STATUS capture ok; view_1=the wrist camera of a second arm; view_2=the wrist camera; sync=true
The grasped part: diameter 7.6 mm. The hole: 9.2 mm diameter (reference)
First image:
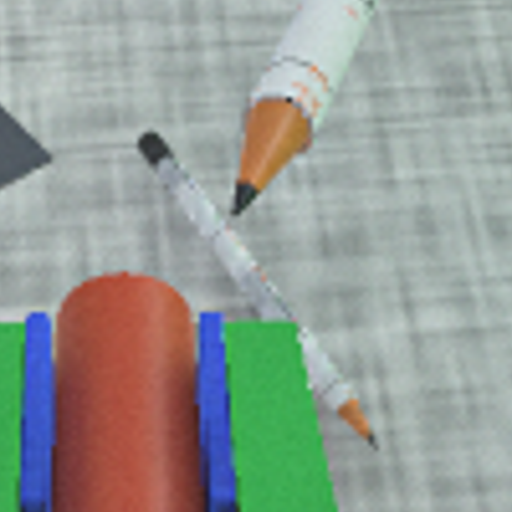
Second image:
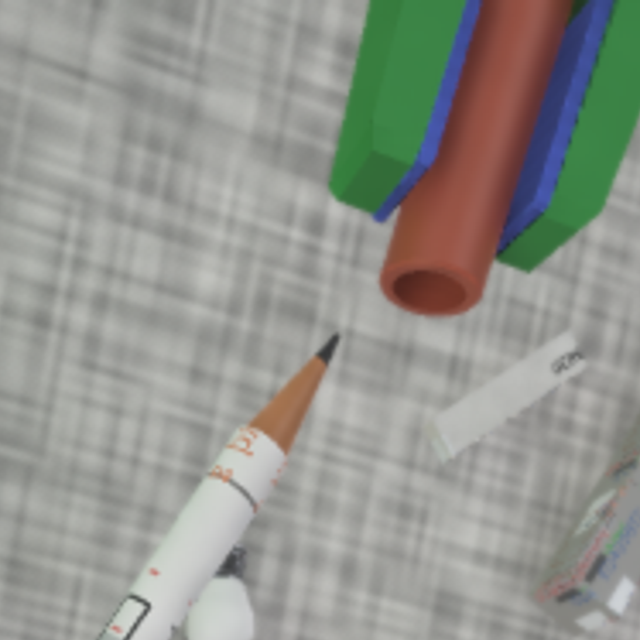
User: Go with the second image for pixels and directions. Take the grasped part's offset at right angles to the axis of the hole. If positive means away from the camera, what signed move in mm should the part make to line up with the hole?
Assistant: +7.6 mm
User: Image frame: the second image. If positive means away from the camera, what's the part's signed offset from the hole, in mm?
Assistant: -7.6 mm
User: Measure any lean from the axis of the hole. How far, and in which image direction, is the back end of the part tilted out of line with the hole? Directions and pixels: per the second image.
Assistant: 19° to the left
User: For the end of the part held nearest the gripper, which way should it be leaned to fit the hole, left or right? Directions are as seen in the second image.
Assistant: right
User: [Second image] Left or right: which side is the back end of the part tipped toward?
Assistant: Left
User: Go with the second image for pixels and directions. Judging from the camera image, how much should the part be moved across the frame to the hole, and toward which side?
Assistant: 9.1 mm toward the right
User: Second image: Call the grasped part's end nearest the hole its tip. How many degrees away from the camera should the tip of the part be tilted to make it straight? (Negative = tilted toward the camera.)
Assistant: -5°
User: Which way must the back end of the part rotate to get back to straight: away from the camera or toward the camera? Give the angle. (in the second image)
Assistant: Away from the camera, 5°
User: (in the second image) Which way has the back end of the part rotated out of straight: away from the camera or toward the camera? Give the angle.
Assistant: Toward the camera, 5°
